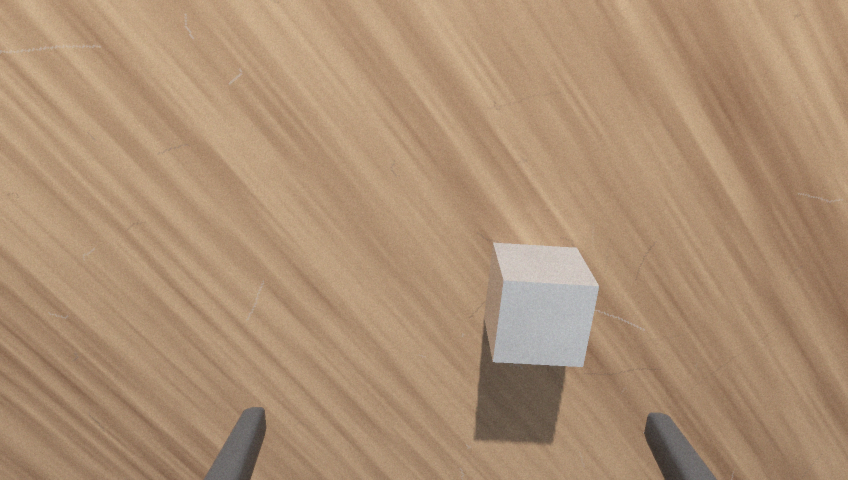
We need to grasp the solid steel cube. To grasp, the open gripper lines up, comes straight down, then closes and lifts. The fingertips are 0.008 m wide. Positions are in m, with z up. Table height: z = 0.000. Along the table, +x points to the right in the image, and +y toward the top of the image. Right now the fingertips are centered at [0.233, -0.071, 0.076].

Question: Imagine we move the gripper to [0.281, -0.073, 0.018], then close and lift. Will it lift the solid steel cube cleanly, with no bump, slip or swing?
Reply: Yes.

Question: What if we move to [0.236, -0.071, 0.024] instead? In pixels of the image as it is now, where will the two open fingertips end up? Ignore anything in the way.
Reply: [315, 302] and [595, 307]

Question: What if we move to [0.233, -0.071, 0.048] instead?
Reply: [290, 346] and [609, 351]

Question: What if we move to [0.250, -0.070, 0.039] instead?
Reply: [358, 324] and [661, 329]

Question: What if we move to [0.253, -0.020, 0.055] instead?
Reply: [357, 162] and [736, 170]

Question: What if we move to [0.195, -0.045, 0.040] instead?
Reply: [135, 242] and [461, 248]

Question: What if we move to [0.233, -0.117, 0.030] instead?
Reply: [313, 441] and [576, 445]
